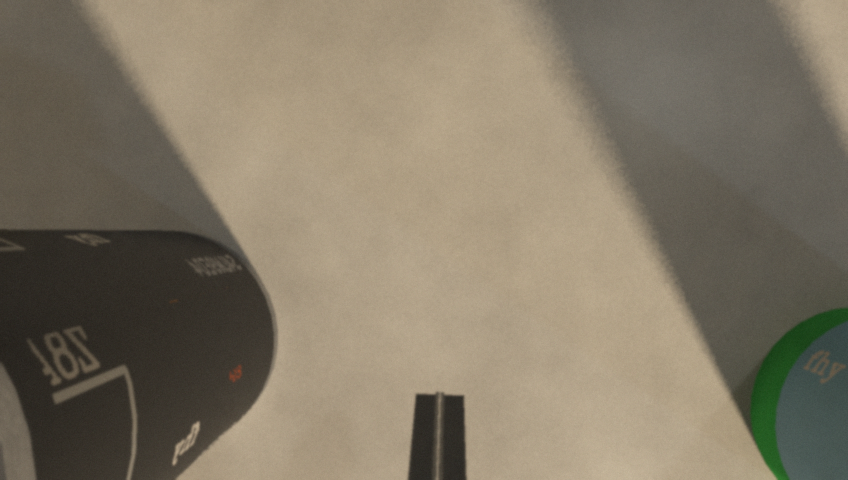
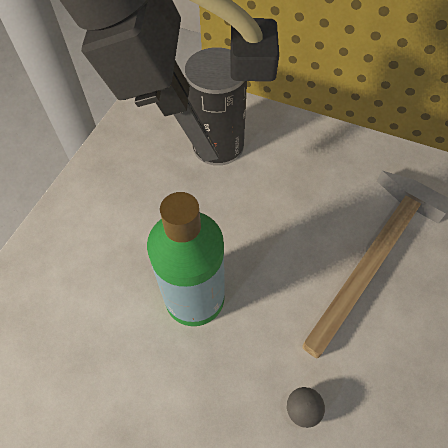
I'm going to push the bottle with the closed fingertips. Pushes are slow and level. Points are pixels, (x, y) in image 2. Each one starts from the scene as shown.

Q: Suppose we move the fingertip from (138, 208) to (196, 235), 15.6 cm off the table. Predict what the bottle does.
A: It starts to tip over.

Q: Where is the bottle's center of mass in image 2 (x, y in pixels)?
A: (189, 268)

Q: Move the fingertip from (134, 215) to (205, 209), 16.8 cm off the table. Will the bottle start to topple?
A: Yes.
